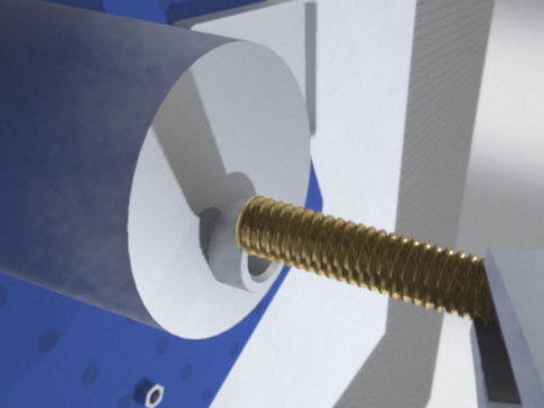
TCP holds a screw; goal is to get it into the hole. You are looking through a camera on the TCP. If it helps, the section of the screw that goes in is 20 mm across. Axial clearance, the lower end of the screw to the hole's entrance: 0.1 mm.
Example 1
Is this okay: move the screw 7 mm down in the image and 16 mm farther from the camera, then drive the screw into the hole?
Yes. It's already straight, so go ahead.
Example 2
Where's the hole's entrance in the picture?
(267, 248)
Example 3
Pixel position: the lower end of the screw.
(251, 223)
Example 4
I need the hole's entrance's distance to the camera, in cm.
21.4 cm
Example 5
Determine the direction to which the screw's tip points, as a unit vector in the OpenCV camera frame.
[-0.93, -0.27, 0.26]
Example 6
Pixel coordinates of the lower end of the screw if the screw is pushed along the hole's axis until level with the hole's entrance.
(250, 223)
